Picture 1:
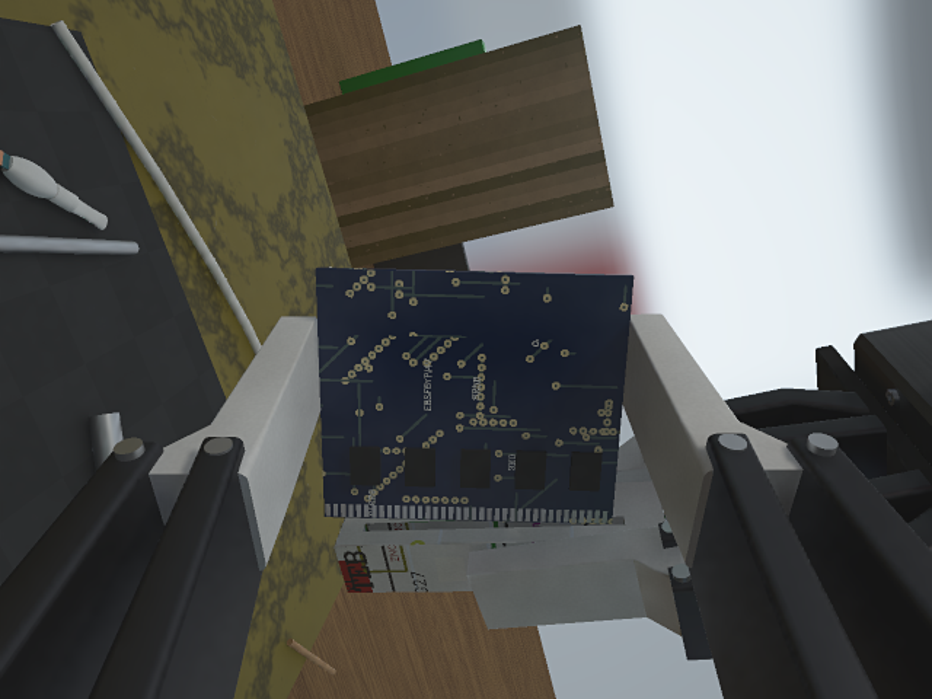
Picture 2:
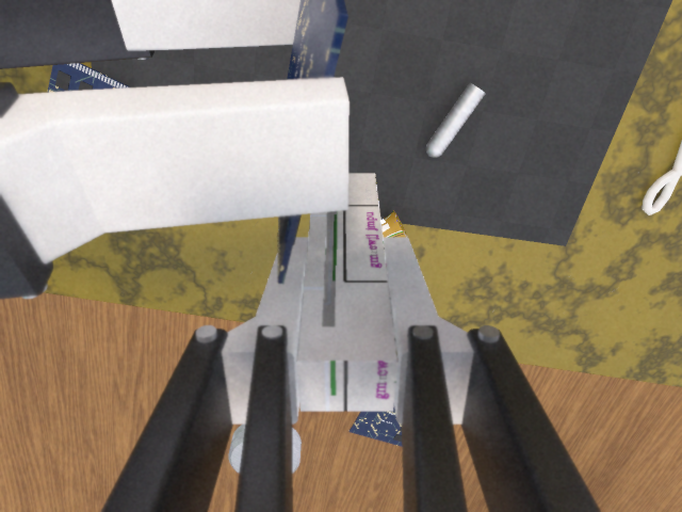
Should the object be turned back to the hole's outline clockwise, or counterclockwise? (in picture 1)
clockwise

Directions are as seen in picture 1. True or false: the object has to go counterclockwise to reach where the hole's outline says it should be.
False.

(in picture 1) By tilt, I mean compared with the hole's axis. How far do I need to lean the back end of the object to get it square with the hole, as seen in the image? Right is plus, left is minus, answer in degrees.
-10°

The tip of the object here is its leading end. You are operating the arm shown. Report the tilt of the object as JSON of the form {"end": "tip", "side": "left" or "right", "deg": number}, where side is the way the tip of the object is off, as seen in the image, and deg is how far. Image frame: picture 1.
{"end": "tip", "side": "left", "deg": 10}

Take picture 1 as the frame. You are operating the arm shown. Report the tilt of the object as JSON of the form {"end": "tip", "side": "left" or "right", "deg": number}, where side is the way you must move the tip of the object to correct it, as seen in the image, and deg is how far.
{"end": "tip", "side": "right", "deg": 10}

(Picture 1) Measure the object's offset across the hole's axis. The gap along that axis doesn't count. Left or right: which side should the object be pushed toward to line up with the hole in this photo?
right

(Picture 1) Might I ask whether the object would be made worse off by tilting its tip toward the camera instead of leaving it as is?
Yes

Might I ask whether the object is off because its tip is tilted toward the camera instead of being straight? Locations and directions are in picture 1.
Yes

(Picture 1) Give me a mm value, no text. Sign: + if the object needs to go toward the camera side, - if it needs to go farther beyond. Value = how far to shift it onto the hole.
-14.3

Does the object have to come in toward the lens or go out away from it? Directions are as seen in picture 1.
out

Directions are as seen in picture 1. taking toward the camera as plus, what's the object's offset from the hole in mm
+14.3 mm
